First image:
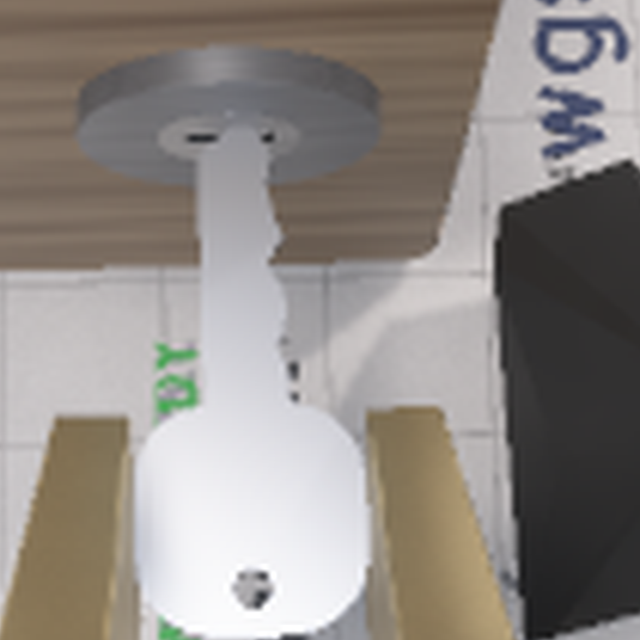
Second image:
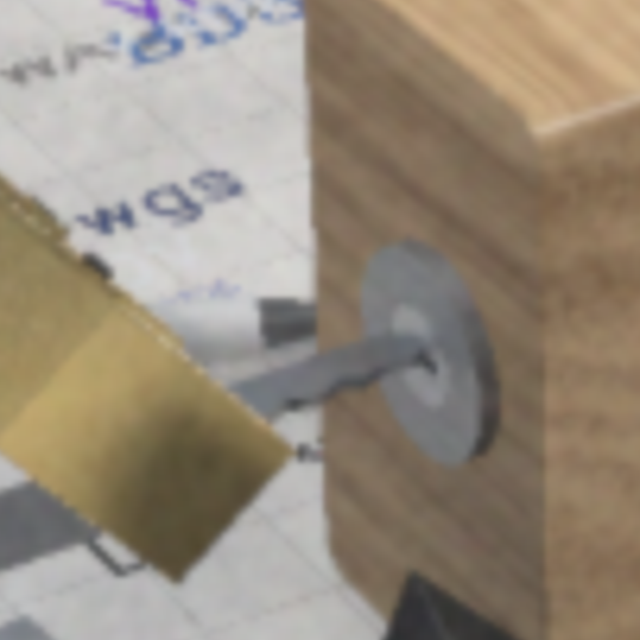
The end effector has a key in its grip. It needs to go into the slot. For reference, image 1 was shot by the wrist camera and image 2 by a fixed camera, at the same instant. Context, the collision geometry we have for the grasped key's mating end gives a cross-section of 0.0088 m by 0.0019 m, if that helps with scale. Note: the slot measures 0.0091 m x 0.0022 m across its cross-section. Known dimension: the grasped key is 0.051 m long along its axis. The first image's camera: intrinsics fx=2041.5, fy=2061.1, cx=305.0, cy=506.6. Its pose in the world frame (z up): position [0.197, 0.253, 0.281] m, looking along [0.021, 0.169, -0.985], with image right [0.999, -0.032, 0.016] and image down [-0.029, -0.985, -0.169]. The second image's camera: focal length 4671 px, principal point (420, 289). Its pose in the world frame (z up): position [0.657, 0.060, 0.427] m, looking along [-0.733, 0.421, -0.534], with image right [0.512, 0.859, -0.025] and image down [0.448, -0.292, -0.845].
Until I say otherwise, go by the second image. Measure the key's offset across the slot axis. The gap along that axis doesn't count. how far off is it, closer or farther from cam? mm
closer, 2.4 mm
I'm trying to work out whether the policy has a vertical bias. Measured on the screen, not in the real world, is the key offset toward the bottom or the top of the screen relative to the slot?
Top
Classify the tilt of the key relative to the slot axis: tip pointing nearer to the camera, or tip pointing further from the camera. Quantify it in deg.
0°
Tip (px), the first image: (240, 130)
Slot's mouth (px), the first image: (229, 138)
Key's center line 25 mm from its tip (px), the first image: (246, 372)
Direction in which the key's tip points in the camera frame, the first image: [-0.03, -0.99, 0.17]
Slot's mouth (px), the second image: (419, 356)
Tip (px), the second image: (422, 344)
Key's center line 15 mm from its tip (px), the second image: (326, 378)
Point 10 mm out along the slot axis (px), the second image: (355, 378)
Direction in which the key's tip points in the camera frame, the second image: [0.86, -0.29, 0.42]
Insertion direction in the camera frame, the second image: [0.86, -0.29, 0.42]
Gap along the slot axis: 0.1 mm
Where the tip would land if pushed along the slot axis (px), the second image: (423, 344)
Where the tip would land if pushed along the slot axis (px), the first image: (240, 129)
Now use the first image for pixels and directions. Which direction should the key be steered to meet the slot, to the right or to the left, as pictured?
It should be steered to the left.
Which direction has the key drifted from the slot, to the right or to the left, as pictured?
It has drifted to the right.
